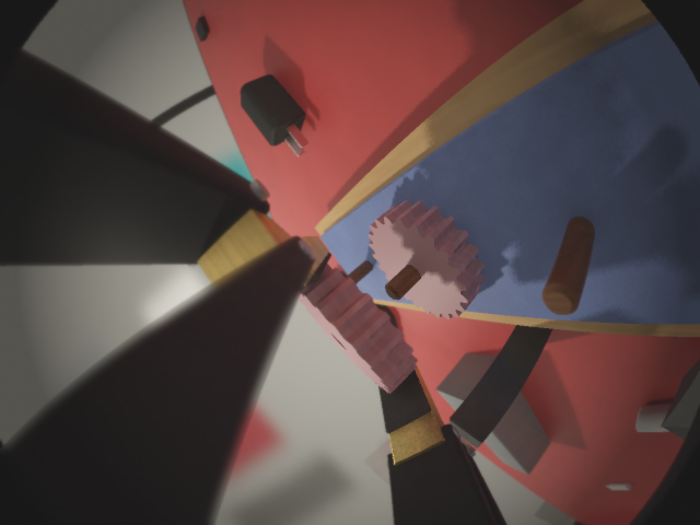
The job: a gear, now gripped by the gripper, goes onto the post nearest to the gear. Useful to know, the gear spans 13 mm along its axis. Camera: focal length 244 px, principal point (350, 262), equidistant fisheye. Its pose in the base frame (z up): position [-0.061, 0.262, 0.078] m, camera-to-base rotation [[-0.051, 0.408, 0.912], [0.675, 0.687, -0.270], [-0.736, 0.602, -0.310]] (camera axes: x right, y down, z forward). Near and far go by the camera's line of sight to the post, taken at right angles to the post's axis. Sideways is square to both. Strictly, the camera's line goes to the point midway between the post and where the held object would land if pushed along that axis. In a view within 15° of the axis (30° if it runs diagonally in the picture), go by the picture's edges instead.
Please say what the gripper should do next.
It's lined up and straight, so guide it straight on.

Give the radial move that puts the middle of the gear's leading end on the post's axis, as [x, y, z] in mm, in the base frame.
[-0.1, 0.0, 0.0]

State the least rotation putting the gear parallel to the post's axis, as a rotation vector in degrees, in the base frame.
[0, 0, 0]

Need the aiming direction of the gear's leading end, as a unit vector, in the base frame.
[0.00, 0.00, -1.00]

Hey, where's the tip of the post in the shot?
(390, 294)

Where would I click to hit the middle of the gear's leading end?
(364, 318)

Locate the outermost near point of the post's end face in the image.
(392, 292)

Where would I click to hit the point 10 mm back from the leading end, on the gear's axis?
(344, 336)

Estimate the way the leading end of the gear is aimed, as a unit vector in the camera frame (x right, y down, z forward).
[0.73, -0.60, 0.31]

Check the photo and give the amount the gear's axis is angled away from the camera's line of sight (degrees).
78.0 degrees

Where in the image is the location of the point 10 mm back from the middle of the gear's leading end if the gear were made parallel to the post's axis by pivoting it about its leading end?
(344, 336)

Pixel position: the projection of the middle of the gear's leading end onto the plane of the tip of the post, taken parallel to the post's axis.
(390, 294)
